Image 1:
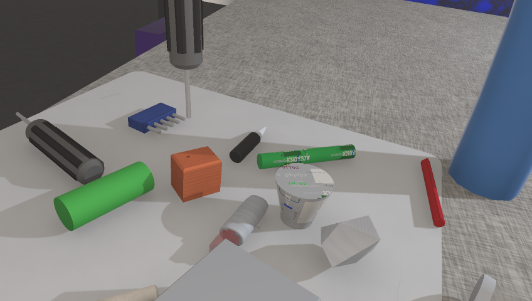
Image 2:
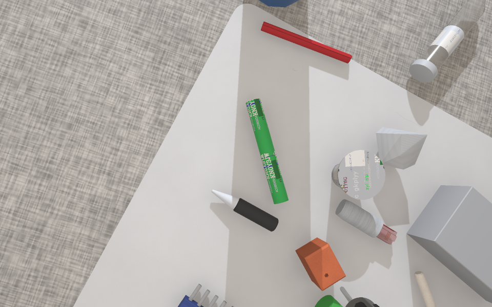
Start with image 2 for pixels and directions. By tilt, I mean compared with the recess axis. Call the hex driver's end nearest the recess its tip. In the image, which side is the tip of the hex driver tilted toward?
Right
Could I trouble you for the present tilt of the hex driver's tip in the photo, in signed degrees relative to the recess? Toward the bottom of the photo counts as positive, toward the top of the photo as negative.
-4°
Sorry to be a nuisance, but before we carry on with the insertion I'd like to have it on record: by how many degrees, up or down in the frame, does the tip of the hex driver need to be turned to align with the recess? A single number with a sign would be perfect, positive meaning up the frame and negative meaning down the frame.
-4°
